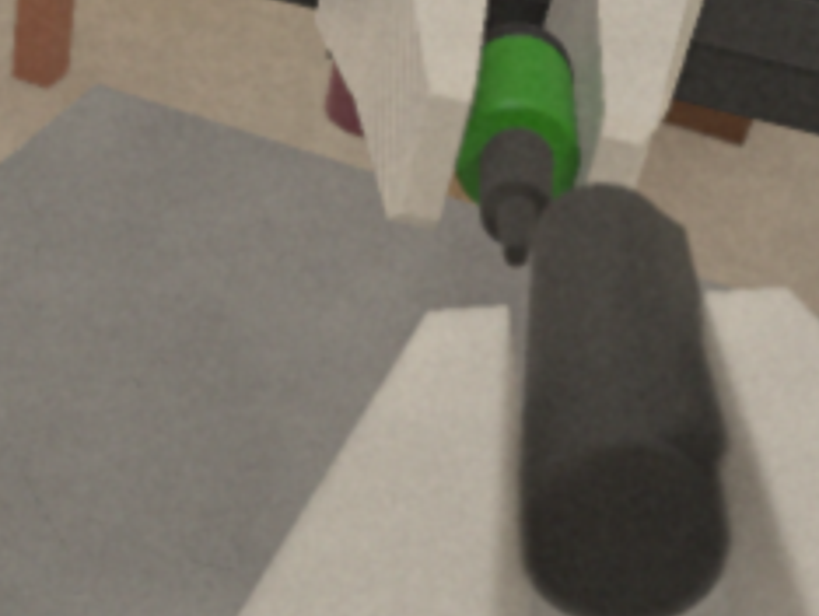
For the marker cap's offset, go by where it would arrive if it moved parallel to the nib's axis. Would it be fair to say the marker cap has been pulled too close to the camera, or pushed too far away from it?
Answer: pulled
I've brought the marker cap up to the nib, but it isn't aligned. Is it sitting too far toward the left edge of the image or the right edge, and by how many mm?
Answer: The right edge, 8.3 mm
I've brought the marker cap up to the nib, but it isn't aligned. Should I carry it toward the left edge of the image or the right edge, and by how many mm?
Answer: The left edge, 8.3 mm
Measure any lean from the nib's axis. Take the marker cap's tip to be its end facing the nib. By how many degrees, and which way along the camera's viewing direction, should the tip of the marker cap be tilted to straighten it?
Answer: 4° toward the camera
